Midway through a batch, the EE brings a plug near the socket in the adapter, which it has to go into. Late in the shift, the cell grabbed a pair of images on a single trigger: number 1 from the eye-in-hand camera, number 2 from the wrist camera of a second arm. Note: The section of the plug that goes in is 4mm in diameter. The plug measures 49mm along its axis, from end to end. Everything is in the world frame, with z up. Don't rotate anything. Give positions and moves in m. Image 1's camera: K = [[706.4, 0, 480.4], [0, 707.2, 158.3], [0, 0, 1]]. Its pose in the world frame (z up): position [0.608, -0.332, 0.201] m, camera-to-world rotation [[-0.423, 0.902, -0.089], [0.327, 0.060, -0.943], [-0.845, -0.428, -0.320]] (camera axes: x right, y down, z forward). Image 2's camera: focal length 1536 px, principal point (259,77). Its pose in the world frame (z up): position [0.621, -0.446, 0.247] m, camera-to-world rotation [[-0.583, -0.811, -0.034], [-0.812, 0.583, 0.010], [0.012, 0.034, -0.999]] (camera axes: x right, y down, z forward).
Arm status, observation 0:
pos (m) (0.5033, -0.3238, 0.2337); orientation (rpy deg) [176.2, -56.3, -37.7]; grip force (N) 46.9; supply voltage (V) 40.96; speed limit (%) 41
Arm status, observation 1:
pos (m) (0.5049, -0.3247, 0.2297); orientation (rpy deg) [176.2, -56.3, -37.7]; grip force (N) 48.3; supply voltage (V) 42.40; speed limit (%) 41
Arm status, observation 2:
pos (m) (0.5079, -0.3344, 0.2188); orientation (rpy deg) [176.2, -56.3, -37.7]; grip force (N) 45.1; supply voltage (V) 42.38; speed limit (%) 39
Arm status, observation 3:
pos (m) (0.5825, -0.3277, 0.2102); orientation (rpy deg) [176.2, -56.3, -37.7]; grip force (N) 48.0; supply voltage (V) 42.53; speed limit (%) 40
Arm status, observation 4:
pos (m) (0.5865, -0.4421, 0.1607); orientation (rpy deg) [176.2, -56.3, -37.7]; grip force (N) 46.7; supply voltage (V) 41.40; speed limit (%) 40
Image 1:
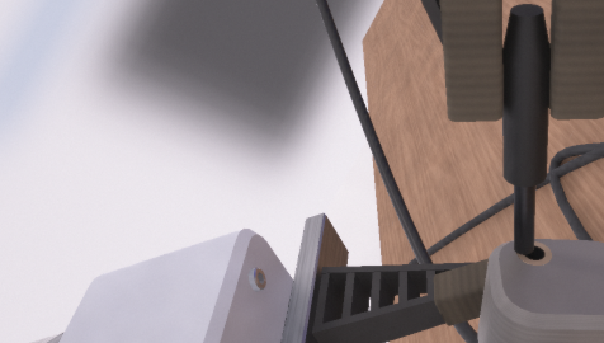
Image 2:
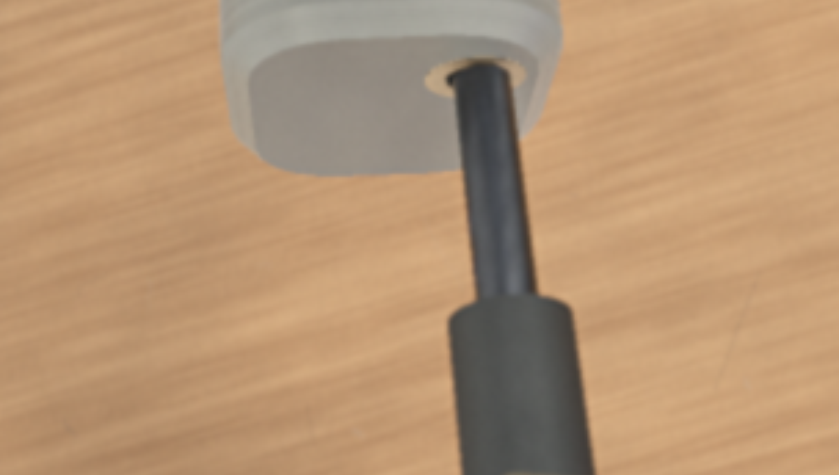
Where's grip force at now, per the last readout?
46.7 N

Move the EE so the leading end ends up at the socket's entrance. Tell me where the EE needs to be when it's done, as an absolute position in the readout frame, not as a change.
(0.5862, -0.4418, 0.1586)

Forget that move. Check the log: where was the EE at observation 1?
(0.5049, -0.3247, 0.2297)
